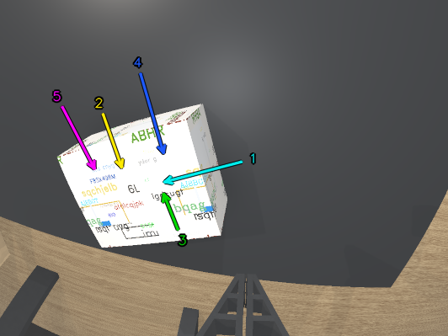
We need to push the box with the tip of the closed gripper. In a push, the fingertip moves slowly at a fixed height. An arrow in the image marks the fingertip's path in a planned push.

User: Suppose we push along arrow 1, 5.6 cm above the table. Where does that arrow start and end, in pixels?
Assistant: From [241, 161] to [164, 181]

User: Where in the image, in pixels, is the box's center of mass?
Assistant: [145, 179]

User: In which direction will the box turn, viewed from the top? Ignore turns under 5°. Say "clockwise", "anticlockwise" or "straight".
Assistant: straight
